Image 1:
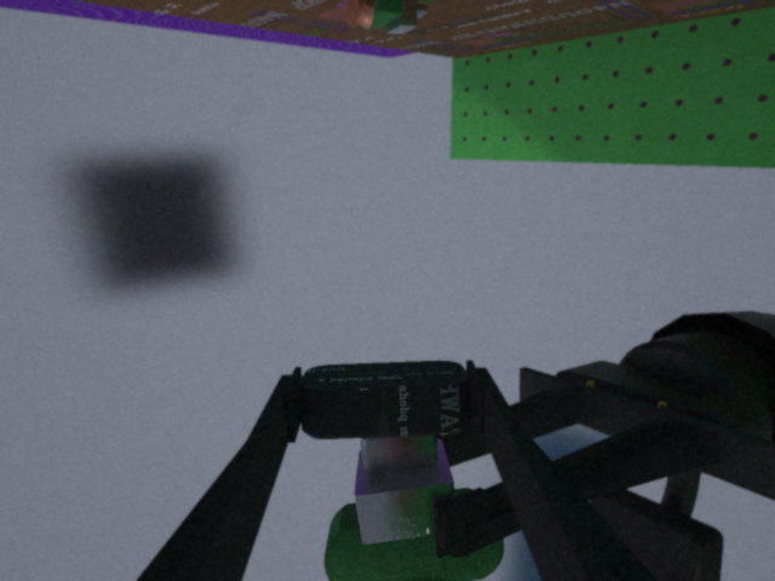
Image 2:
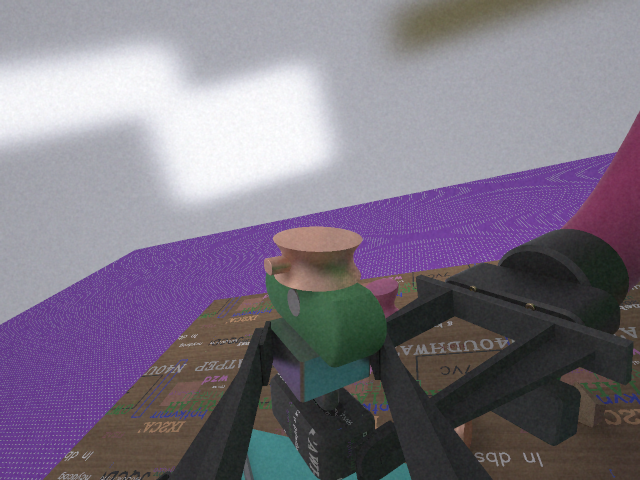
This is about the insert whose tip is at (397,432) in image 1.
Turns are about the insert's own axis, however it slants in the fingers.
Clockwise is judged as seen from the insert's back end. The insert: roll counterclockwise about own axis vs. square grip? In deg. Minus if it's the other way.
28
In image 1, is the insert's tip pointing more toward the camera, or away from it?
toward
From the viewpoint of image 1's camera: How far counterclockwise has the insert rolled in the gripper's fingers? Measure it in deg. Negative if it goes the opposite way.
-28
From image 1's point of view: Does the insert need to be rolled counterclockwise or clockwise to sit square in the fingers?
counterclockwise
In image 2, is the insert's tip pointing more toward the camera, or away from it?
away
